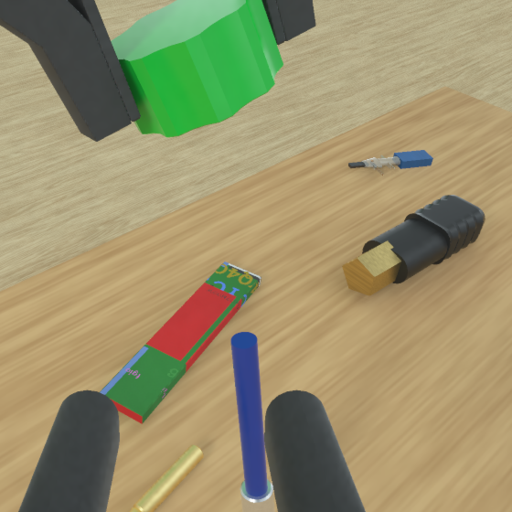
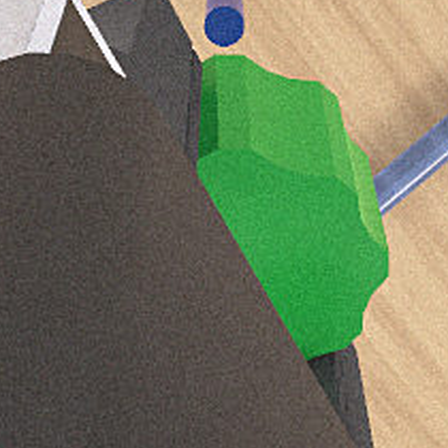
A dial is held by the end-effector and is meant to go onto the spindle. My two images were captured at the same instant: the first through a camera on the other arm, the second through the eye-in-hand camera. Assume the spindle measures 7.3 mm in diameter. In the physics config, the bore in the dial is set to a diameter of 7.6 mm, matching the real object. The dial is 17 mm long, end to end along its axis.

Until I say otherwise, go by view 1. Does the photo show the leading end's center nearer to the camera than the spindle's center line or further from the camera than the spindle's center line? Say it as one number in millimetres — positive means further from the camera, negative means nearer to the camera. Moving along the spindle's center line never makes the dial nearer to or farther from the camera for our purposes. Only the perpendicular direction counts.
0.1

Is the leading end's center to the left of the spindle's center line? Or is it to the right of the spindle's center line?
left

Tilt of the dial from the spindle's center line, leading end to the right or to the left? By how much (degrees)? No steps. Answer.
17° right

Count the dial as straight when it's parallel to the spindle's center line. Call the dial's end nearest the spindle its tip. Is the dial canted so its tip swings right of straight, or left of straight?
Right

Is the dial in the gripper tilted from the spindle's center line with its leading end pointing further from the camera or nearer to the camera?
further

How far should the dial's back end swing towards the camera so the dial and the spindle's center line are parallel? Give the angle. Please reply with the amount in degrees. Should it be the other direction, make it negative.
-3
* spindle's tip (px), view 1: (243, 340)
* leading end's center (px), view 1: (208, 94)
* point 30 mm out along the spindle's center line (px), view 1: (235, 246)
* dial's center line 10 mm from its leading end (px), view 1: (190, 52)
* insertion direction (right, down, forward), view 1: [0.11, 0.83, 0.55]
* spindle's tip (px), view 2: (224, 26)
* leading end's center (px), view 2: (220, 180)
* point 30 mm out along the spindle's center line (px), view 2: (224, 69)
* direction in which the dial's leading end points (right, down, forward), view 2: [0.01, -0.67, 0.74]
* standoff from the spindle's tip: 68.6 mm
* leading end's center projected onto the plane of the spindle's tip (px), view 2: (222, 43)
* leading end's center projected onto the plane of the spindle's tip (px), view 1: (232, 340)
